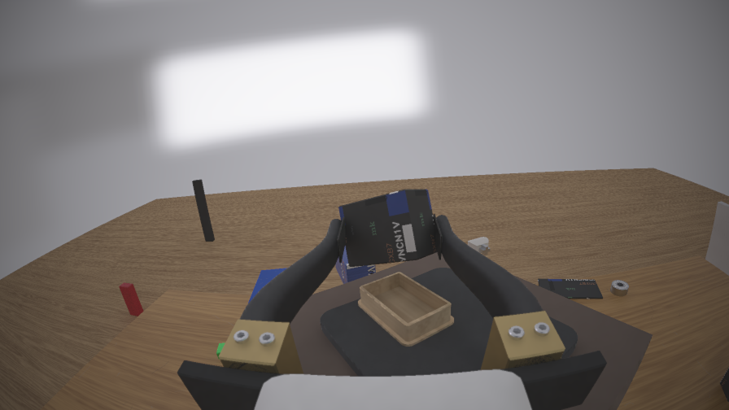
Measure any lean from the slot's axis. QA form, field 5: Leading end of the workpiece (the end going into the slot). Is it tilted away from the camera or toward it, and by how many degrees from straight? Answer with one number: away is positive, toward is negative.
-20.6°

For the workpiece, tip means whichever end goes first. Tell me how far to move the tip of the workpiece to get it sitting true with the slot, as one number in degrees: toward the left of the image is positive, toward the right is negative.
6.6°

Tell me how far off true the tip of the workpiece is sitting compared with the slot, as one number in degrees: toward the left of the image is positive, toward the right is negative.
-6.6°

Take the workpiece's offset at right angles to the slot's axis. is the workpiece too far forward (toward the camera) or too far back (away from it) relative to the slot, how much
too far back, 5.7 mm

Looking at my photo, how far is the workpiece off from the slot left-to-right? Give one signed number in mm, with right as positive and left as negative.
-3.8 mm
